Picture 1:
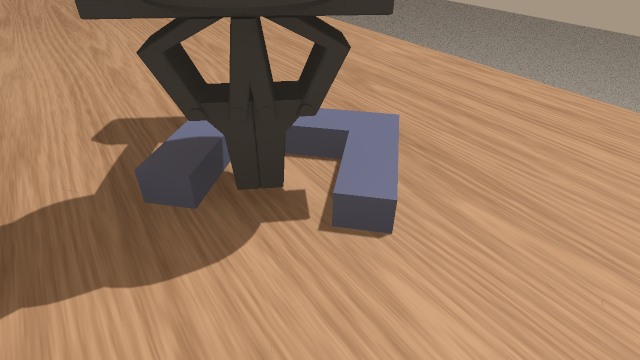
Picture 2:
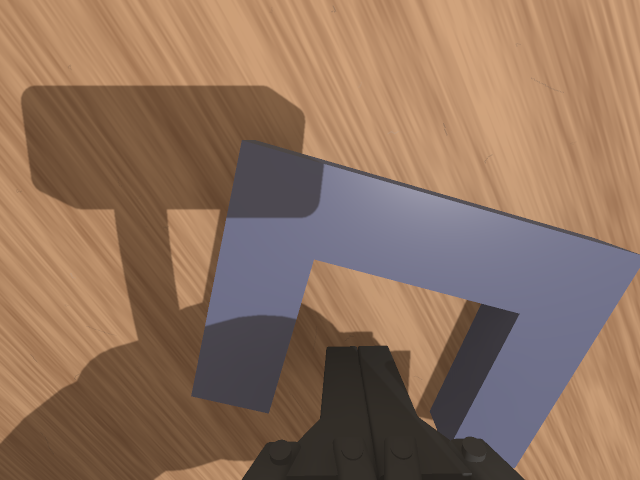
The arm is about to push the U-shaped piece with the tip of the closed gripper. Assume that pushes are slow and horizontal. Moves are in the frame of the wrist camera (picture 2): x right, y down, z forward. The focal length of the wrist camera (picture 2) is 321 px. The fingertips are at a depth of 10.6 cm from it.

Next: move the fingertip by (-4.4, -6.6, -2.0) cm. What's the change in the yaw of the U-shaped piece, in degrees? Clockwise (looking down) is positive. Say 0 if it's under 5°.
36

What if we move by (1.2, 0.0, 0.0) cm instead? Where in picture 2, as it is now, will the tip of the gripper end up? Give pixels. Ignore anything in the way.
(393, 369)

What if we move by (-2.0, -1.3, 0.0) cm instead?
(297, 331)
